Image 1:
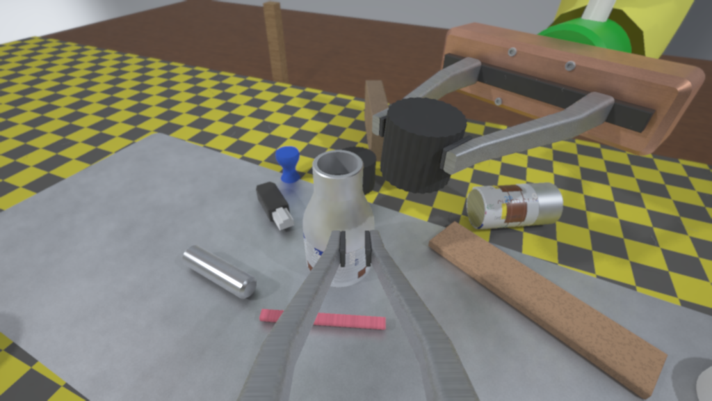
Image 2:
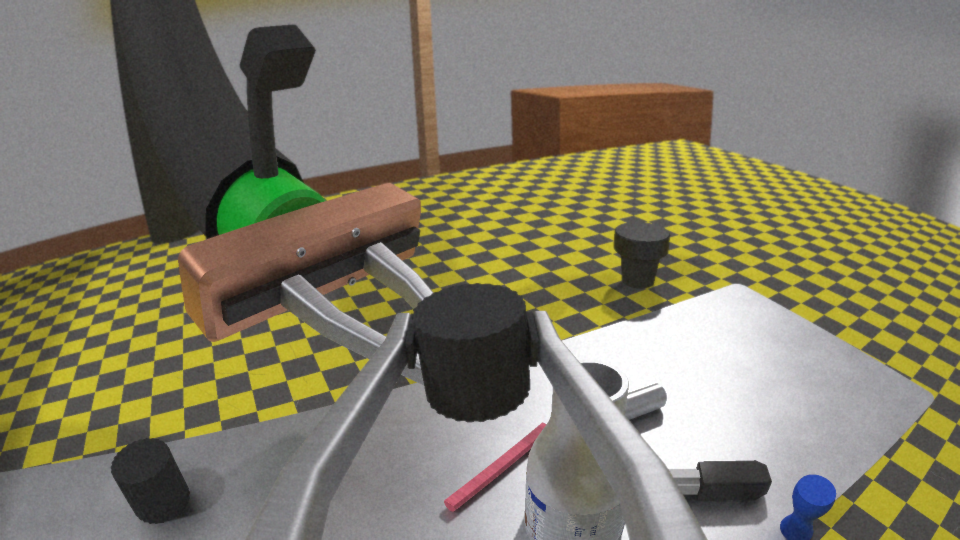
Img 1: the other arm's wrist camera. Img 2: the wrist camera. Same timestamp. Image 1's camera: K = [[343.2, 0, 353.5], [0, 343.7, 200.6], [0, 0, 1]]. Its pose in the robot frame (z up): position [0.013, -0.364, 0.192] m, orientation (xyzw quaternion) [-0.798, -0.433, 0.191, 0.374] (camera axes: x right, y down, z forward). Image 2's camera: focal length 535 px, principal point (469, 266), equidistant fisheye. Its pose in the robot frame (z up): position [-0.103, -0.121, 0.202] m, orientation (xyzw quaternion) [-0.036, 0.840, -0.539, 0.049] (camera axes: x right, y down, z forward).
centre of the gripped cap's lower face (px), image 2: (478, 388)
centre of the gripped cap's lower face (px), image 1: (414, 170)
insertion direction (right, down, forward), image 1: [-0.02, 0.76, 0.65]
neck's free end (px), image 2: (591, 380)
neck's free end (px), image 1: (337, 163)
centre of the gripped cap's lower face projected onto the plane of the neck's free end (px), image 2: (479, 413)
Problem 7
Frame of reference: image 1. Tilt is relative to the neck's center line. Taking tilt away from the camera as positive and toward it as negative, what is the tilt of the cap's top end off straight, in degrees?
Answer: -3°
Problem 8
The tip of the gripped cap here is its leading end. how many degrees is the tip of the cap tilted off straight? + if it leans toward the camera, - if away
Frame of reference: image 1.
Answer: -3°
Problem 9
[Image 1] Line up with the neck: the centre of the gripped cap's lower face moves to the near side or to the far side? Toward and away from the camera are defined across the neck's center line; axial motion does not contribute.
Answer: far side
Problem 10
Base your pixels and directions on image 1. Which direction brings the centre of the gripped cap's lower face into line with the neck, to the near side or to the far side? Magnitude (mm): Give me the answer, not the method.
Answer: far side, 18.5 mm
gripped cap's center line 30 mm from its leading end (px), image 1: (427, 115)
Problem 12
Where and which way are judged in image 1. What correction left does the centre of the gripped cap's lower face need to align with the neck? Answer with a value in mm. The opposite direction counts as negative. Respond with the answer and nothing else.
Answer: 40.4
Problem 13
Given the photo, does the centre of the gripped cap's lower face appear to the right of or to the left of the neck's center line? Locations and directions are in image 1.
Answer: right
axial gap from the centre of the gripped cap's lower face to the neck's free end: 11.0 mm
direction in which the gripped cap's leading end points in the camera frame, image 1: [-0.06, 0.73, 0.68]
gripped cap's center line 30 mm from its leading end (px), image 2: (468, 308)
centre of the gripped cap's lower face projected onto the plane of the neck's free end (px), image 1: (411, 188)
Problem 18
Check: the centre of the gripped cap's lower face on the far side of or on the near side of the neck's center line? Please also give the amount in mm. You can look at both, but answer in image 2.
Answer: near side, 20.7 mm
